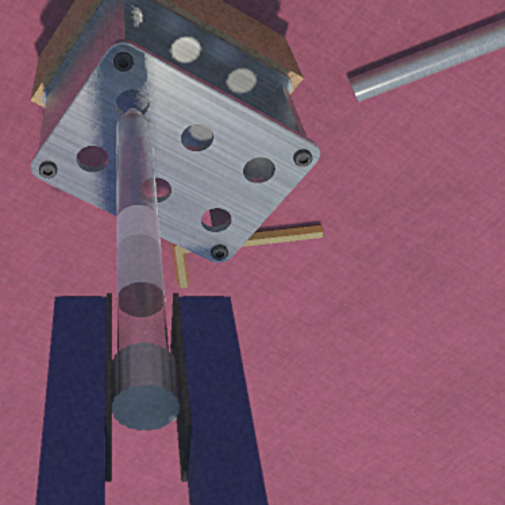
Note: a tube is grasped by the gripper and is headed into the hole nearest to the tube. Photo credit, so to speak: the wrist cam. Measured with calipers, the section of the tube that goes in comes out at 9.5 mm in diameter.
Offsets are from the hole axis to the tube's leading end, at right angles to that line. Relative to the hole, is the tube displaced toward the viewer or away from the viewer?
Toward the viewer

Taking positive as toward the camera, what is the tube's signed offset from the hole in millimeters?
+4.8 mm
